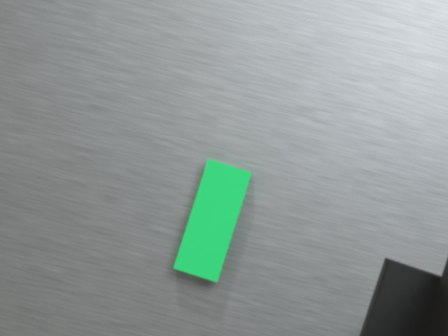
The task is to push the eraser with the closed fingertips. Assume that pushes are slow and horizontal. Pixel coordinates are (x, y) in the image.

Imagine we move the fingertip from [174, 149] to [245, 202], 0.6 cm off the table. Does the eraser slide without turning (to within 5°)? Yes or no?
No
